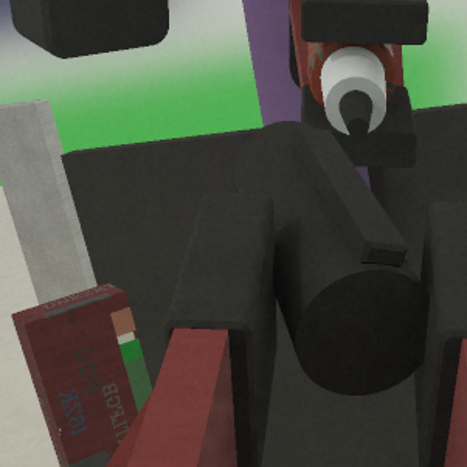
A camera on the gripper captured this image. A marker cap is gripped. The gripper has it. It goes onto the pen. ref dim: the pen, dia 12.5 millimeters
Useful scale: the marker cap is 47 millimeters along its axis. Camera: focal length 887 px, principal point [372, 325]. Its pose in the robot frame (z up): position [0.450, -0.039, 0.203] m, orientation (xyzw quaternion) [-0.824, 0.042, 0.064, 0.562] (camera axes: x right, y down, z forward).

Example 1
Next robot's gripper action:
Tilt the marker cap's back end 12 degrees left and 5 degrees to the far side, pivoting on its leading end. Shift the marker cap 11.7 mm right and 4.6 mm to the far side. Then guide it straight on.
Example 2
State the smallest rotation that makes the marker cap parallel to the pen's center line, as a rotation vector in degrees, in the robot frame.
[3, 3, -12]
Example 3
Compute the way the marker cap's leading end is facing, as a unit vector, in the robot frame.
[-0.23, 0.95, 0.21]
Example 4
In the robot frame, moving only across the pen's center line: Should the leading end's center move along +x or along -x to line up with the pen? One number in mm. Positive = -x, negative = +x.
-10.9
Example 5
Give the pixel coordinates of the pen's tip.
[358, 127]
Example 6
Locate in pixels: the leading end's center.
[286, 170]
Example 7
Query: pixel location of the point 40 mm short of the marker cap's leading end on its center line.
[351, 301]
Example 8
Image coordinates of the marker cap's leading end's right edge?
[336, 165]
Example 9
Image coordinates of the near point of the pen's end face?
[358, 117]
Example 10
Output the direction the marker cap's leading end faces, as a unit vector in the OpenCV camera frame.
[-0.26, -0.51, 0.82]
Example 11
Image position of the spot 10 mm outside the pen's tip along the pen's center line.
[360, 153]
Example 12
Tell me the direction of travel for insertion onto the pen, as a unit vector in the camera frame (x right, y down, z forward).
[-0.06, -0.60, 0.80]
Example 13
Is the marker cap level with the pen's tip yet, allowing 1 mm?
no
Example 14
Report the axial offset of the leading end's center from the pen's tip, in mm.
24.6 mm
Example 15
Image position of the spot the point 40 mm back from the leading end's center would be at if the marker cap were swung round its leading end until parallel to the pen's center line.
[278, 335]
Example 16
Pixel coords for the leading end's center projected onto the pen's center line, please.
[365, 196]
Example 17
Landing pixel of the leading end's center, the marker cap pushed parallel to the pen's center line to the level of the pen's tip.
[289, 103]
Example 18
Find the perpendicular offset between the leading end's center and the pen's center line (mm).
12.6 mm
